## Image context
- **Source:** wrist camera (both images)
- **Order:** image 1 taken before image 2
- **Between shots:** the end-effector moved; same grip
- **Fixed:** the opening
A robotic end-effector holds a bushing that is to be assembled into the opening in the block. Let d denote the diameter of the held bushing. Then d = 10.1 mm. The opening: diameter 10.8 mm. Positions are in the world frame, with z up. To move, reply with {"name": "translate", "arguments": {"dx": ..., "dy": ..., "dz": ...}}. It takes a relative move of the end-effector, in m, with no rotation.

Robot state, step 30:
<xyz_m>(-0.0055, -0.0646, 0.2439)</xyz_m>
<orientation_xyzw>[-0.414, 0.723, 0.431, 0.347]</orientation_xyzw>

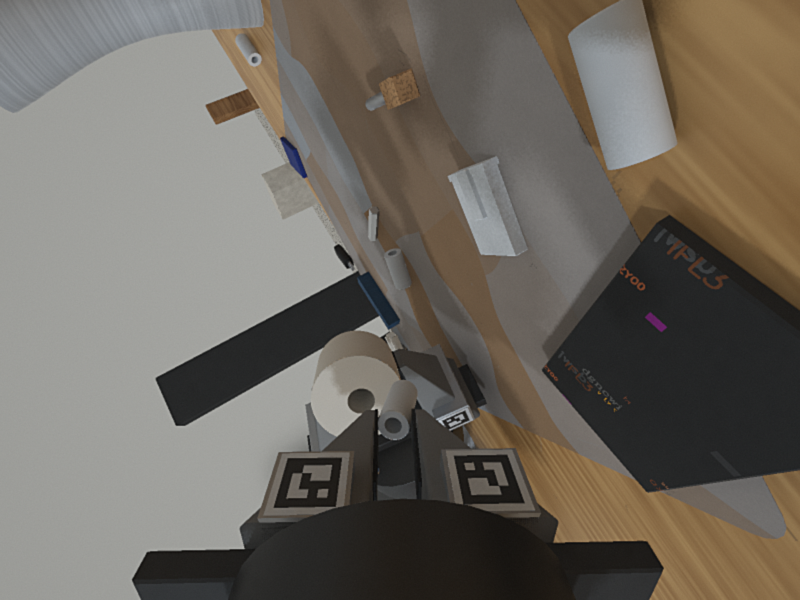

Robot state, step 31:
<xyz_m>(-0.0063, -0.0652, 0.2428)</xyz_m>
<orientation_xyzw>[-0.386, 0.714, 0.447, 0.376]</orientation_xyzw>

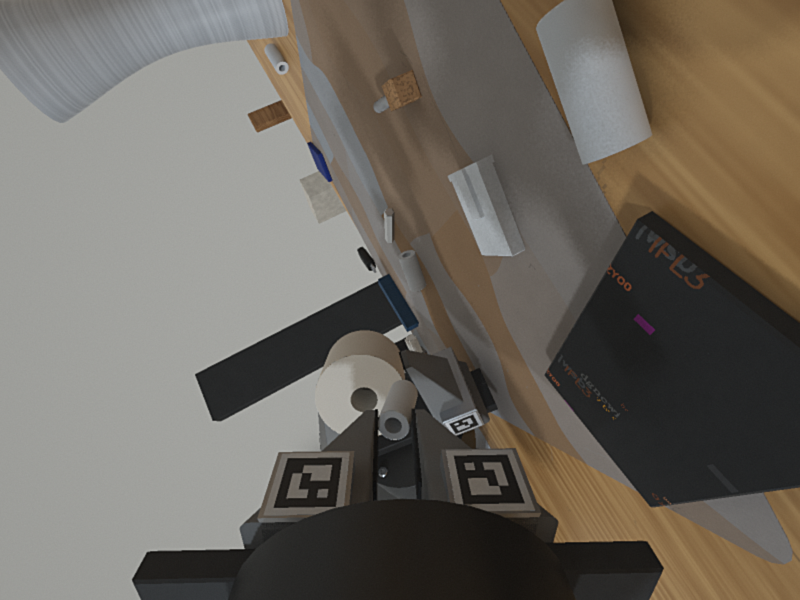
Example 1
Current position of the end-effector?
(-0.0063, -0.0652, 0.2428)
